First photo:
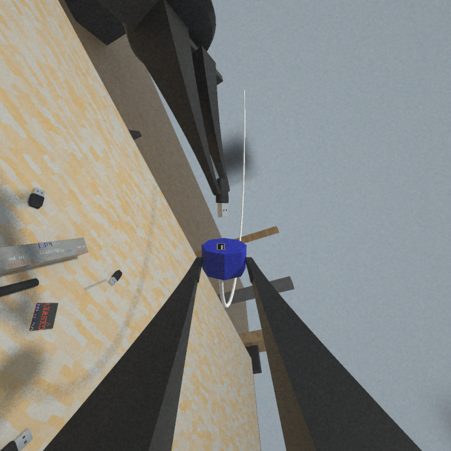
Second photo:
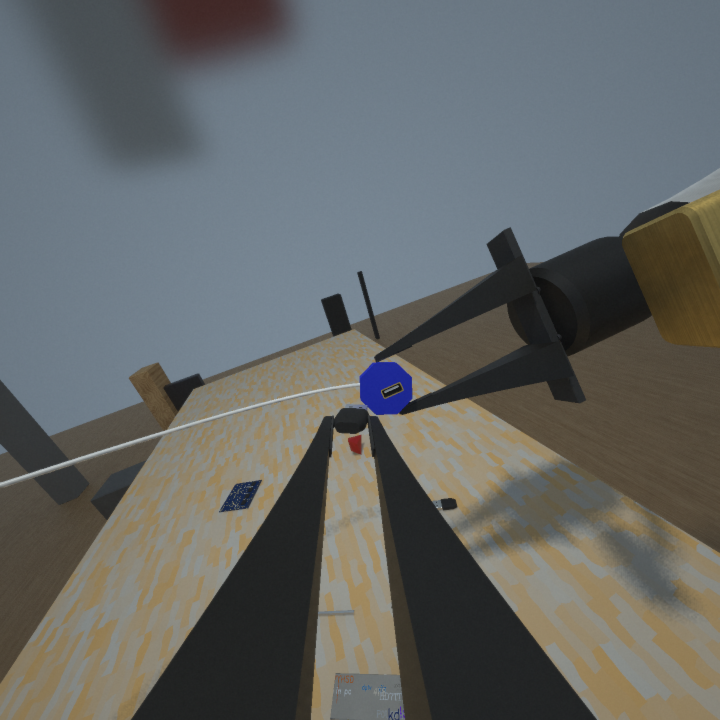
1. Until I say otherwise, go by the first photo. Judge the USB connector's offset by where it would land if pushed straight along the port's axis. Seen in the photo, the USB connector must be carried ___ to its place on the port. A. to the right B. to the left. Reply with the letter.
B
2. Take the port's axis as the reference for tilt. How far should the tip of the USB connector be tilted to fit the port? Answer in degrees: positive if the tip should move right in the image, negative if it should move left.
-1.9°
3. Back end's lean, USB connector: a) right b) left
b
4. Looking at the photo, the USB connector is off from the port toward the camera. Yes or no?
No
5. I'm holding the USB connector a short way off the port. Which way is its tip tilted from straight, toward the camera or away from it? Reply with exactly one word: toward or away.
toward
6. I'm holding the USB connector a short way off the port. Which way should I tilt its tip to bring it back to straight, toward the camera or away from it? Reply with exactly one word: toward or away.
away
